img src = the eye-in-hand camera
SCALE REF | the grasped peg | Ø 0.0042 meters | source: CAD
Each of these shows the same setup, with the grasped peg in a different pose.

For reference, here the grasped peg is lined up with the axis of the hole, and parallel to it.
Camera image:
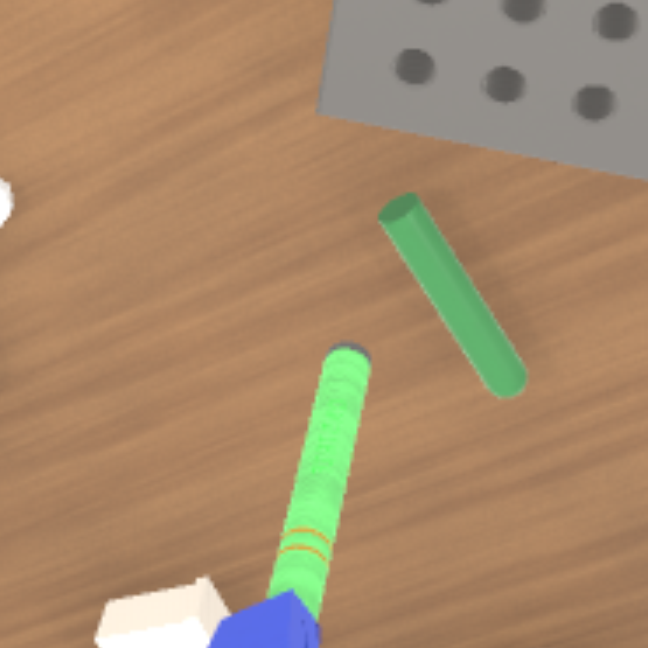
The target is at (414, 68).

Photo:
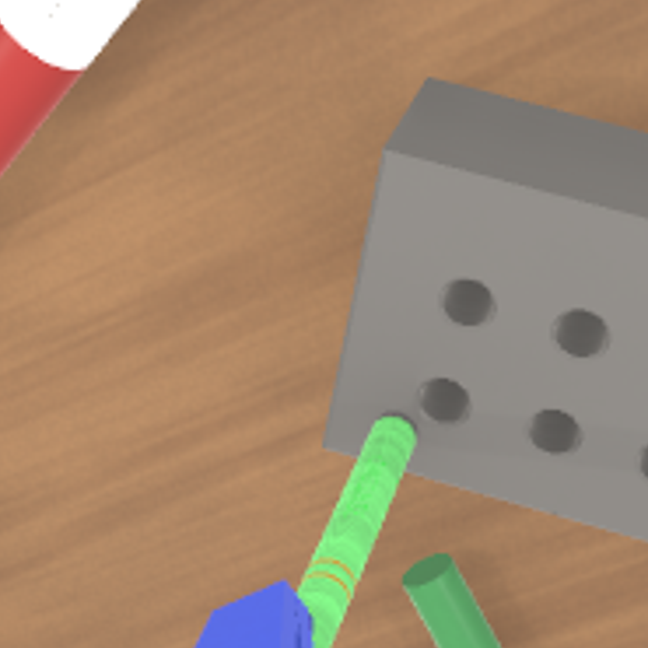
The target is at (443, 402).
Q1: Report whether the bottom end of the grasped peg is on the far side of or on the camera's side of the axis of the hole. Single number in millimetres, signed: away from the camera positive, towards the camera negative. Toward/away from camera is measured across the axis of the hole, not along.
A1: 3.9

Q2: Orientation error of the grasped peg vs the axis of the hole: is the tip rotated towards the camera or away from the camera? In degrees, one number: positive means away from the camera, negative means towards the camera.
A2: -1

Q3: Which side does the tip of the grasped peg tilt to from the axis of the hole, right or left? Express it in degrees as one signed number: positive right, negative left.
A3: 0

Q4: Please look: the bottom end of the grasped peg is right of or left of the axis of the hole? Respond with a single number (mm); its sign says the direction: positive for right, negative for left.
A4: -3.0

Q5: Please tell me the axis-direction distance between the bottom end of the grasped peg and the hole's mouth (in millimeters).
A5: 1.4 mm

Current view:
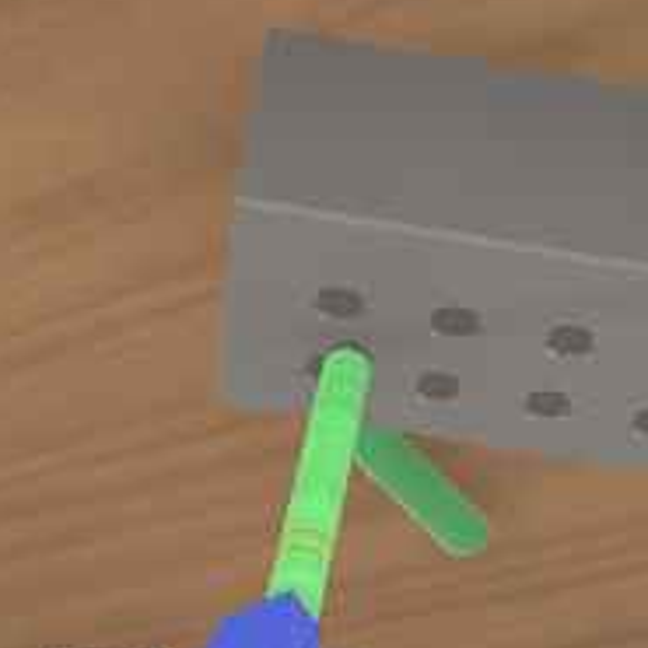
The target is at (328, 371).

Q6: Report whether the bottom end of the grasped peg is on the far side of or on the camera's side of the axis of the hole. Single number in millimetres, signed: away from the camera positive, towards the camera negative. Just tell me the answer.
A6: -5.3

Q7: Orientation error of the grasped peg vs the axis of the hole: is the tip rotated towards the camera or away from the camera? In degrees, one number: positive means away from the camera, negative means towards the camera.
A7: 16

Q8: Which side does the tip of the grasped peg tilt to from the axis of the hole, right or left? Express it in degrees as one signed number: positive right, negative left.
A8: 3

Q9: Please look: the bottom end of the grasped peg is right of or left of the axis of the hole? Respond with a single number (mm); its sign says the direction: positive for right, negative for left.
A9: 1.7

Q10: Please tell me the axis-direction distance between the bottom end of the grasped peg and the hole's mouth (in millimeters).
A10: 2.1 mm

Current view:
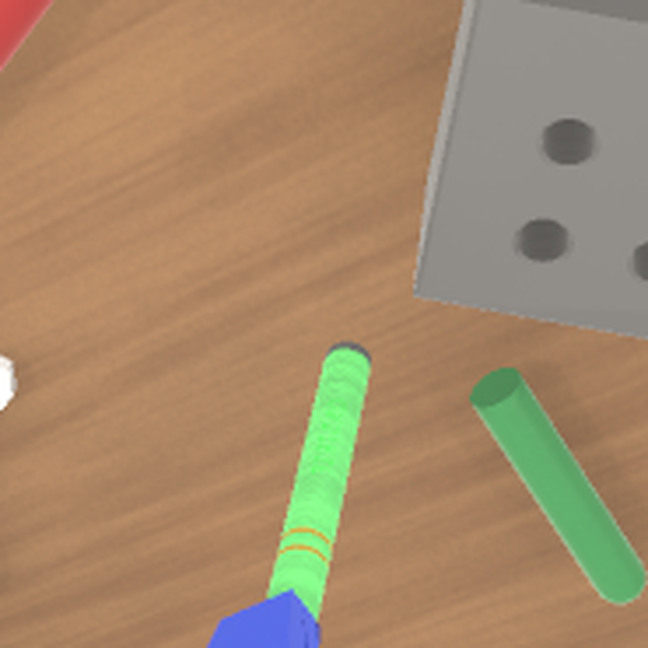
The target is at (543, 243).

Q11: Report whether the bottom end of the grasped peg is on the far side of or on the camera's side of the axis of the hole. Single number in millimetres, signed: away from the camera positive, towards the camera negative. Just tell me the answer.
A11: 10.8

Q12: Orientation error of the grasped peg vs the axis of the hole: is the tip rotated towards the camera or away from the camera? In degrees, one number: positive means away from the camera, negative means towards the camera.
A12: 0

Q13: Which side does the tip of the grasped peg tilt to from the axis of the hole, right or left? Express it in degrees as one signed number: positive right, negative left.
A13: 2

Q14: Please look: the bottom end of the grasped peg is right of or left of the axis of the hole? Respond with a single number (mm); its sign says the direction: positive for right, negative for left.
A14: -16.3

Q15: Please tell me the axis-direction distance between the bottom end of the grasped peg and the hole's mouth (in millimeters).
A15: 5.8 mm

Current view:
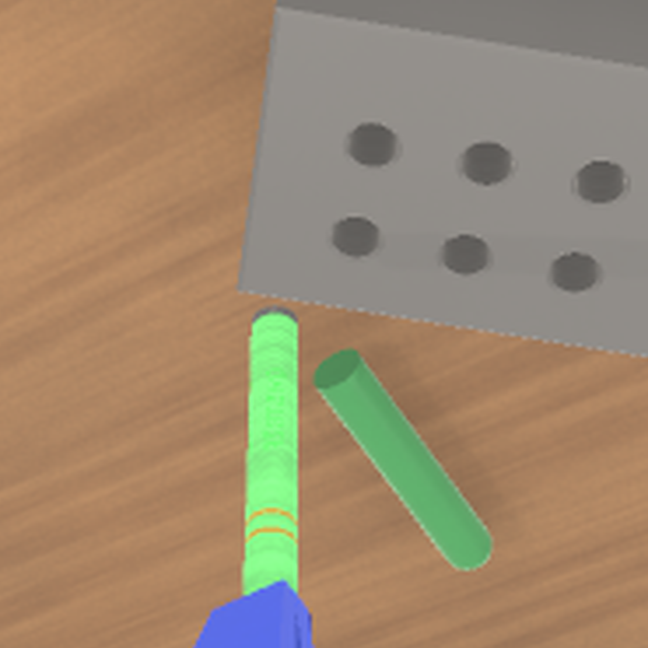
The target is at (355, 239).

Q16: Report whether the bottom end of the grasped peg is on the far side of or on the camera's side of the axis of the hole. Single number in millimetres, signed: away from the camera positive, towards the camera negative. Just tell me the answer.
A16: 2.5

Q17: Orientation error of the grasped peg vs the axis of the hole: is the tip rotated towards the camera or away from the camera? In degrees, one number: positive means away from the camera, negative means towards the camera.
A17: -2

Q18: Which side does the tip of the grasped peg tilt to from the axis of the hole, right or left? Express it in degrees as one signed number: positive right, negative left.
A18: -6

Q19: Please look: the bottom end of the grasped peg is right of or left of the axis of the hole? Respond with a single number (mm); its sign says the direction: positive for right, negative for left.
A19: -6.1

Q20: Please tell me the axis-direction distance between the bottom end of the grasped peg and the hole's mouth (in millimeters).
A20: 10.8 mm

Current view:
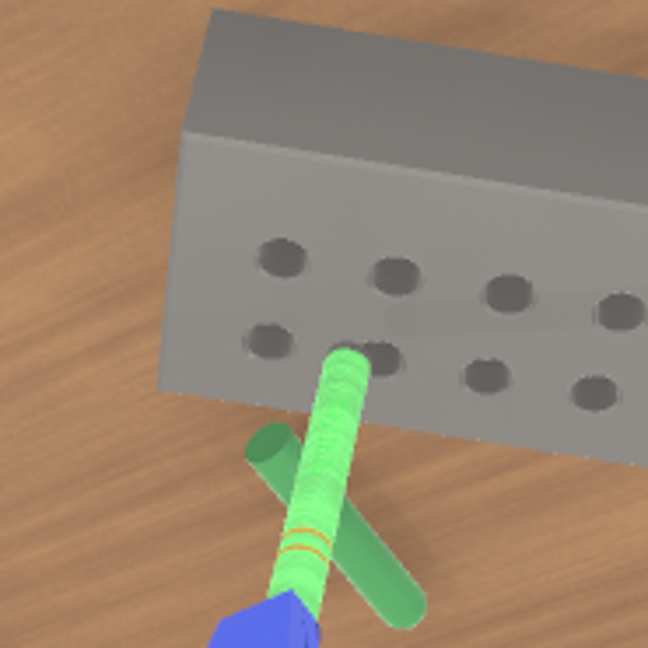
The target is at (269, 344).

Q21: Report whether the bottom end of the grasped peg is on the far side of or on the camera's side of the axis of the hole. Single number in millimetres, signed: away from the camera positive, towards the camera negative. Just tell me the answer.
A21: -4.4

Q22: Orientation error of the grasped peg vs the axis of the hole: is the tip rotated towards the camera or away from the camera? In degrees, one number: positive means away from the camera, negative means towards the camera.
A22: 4

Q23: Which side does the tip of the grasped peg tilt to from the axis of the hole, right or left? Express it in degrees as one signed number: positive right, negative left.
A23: 4

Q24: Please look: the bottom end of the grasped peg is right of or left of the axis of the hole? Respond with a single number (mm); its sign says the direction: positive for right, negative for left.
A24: 7.4

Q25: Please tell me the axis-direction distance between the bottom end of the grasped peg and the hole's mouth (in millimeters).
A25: 5.3 mm

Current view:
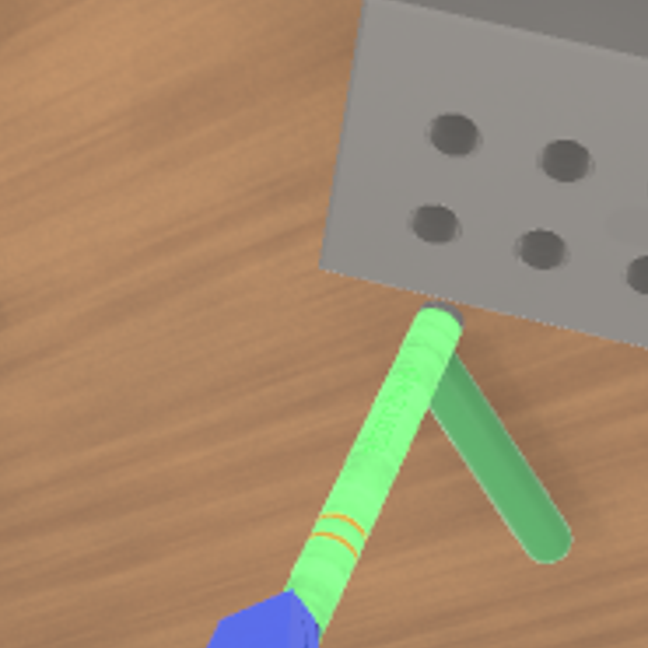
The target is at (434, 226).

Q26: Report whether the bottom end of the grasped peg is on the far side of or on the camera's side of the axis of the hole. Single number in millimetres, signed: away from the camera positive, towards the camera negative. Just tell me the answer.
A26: -2.4

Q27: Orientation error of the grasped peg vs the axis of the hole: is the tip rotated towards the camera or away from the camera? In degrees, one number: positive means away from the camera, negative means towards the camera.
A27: -9

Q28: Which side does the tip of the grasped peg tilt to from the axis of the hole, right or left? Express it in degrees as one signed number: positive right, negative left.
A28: 8

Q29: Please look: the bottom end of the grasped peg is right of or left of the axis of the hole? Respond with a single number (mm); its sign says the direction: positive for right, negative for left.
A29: 2.9

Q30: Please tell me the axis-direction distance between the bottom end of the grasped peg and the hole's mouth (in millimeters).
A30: 15.6 mm

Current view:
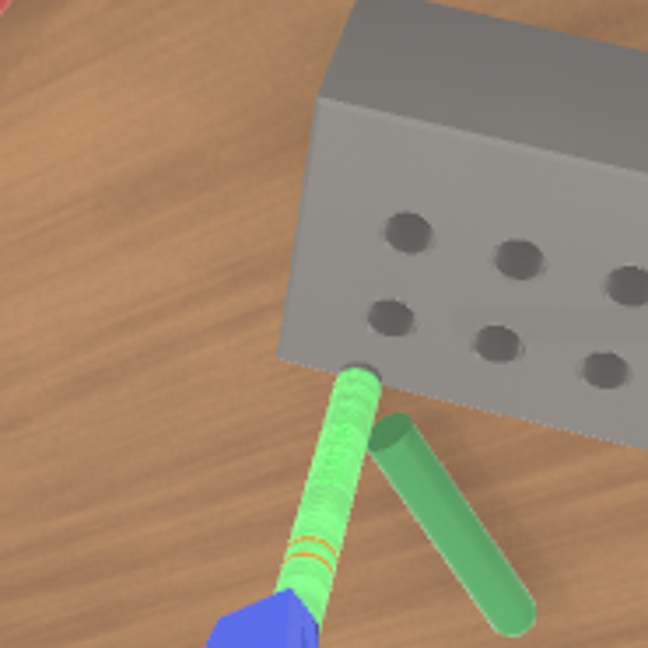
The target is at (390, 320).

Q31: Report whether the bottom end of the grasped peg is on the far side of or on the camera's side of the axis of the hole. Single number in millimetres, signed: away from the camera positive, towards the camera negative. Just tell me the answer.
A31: -0.1

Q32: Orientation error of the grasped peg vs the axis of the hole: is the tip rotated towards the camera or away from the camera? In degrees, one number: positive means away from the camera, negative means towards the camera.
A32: 6

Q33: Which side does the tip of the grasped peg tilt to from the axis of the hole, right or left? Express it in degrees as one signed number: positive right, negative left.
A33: -1

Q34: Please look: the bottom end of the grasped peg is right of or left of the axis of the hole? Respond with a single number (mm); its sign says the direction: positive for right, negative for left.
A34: -1.1

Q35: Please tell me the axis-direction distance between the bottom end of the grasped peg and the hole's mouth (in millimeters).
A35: 9.4 mm
